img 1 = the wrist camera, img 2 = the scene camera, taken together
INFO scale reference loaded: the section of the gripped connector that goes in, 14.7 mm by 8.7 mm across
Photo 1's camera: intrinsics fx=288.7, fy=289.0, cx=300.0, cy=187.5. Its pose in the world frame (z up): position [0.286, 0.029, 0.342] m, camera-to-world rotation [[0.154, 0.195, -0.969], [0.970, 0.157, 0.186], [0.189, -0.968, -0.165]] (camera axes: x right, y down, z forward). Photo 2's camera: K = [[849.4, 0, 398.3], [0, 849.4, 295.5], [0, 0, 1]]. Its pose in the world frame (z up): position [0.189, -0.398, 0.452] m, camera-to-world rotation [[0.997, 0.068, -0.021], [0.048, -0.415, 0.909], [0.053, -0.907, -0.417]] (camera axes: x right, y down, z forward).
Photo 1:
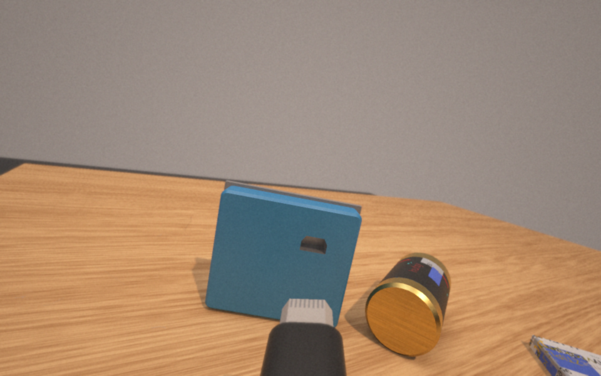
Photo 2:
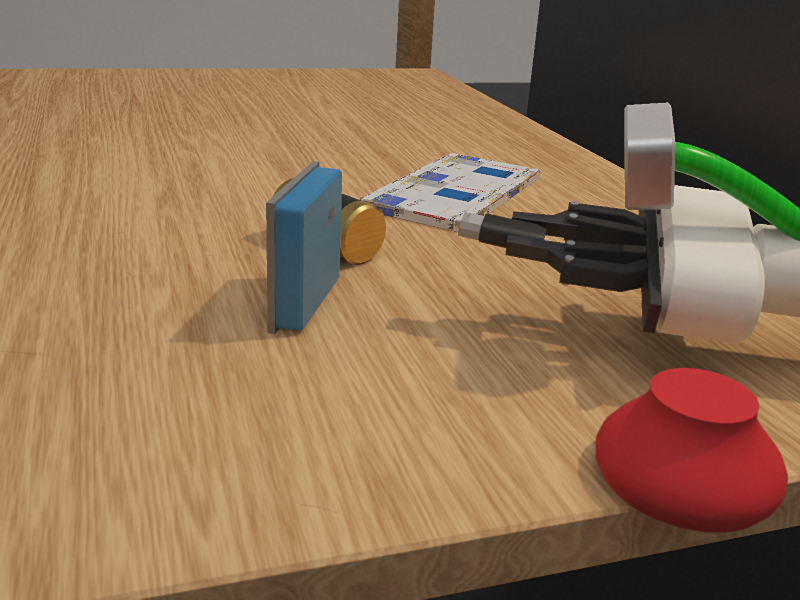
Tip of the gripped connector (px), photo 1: [307, 311]
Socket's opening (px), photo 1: [313, 244]
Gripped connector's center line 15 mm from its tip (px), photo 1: [304, 352]
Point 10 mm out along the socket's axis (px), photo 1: [314, 251]
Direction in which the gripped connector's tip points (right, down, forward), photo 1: [0.06, -0.25, 0.97]
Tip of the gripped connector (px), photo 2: [461, 222]
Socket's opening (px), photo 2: [331, 215]
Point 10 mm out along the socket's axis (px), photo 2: [348, 217]
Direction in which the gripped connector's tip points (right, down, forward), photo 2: [-0.96, -0.23, 0.16]
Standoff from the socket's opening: 77 mm
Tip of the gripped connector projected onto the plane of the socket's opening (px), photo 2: [328, 206]
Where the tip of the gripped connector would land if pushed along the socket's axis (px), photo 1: [303, 229]
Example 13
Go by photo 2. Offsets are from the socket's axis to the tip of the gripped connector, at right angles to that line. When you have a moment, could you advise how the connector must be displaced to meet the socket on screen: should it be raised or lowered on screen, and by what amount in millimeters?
Lowered, 4 mm
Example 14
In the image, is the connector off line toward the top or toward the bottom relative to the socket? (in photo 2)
Toward the top
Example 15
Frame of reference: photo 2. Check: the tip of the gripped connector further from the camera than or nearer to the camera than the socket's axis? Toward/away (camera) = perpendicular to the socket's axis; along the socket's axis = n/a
Nearer
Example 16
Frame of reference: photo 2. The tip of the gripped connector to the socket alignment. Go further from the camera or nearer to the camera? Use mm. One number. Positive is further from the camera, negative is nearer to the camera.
10
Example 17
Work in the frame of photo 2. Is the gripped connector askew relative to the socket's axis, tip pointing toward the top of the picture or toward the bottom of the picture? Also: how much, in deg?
6° up
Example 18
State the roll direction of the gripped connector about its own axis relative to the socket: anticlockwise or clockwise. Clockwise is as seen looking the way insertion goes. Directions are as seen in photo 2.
Anticlockwise
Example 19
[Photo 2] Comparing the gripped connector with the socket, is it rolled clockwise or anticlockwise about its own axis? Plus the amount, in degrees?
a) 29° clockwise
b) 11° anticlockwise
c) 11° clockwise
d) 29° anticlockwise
b
